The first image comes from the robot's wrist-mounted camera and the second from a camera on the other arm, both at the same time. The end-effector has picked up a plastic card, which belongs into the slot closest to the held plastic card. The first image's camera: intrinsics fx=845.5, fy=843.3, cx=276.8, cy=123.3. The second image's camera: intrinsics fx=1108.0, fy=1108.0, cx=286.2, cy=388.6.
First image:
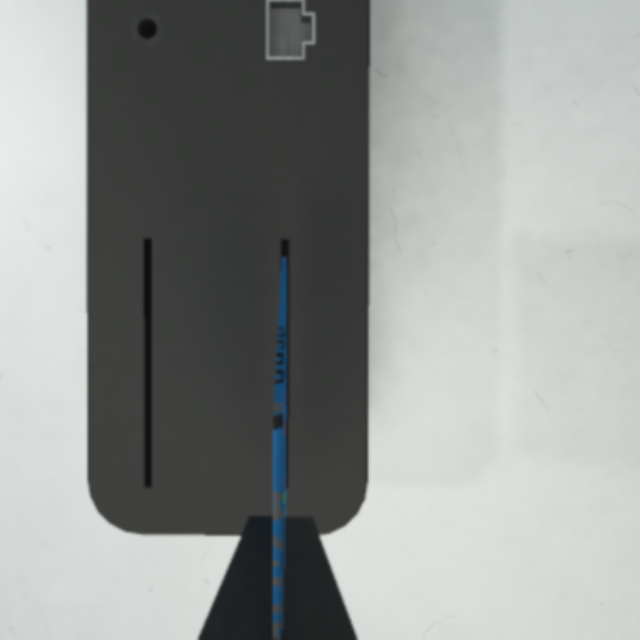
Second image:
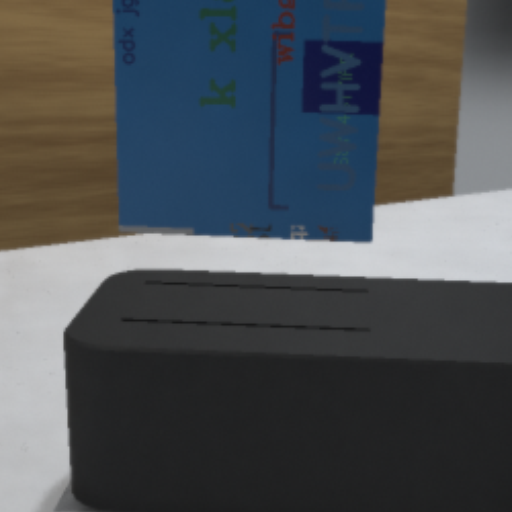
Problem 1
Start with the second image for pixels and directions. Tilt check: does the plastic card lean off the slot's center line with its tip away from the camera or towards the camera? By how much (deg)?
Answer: 0 deg
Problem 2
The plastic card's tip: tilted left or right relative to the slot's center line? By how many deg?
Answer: 0 deg
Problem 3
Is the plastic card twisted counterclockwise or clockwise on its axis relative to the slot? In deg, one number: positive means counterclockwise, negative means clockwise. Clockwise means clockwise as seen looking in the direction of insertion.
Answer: 0
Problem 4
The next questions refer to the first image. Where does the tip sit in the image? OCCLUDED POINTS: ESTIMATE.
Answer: (284, 394)
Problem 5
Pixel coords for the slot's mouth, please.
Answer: (284, 364)
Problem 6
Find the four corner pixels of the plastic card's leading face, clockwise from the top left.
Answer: (281, 263), (286, 263), (286, 524), (281, 524)
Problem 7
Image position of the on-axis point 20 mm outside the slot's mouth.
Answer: (284, 395)
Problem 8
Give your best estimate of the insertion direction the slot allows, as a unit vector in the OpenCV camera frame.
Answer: [0.02, -0.02, 1.00]
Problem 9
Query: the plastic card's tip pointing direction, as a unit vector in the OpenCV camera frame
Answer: [0.01, -0.01, 1.00]
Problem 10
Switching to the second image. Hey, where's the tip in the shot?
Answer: (245, 237)
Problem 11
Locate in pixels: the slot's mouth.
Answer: (244, 324)
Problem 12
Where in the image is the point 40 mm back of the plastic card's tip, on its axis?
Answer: (248, 41)
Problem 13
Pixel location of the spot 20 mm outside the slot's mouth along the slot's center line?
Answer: (245, 235)
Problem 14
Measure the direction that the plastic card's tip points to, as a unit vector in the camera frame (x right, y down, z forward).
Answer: [-0.03, 0.93, 0.37]
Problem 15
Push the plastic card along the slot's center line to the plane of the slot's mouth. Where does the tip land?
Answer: (244, 324)
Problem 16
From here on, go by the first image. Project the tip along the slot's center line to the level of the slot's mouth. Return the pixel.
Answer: (284, 364)
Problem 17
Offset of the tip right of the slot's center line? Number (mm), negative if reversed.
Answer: 0.0
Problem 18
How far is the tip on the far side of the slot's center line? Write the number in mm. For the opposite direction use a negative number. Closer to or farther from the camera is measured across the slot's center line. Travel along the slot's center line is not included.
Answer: 0.0
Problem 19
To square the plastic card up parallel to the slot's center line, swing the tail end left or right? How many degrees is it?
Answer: 0 deg
